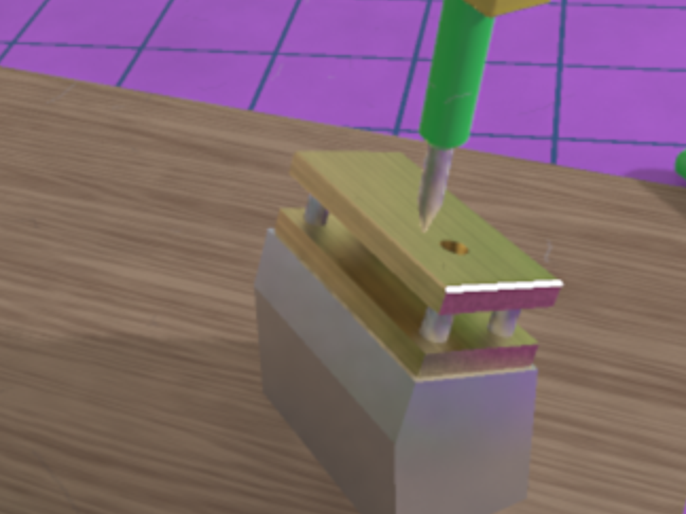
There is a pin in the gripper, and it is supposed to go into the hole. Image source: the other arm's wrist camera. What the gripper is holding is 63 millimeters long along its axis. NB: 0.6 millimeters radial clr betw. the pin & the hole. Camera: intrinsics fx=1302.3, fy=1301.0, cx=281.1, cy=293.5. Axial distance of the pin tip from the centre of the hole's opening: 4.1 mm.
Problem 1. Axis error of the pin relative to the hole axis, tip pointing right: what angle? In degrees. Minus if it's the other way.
5

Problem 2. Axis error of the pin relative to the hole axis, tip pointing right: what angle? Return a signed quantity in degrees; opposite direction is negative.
5

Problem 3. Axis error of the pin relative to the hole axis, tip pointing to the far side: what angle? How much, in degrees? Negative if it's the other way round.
14

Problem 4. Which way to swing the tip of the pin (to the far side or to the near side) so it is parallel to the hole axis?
Near side

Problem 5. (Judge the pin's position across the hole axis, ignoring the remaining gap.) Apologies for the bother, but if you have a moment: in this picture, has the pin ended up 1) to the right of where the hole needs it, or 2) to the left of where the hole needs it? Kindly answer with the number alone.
2

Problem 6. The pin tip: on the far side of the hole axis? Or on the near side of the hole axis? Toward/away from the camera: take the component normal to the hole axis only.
Near side

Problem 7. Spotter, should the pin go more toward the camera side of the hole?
No
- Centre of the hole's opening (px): [454, 247]
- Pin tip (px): [423, 231]
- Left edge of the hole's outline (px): [439, 242]
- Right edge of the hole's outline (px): [468, 251]
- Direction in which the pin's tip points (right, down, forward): [-0.09, 0.76, 0.65]
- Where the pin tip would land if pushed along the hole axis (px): [417, 251]
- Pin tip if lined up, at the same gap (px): [460, 227]
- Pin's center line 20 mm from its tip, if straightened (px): [455, 129]
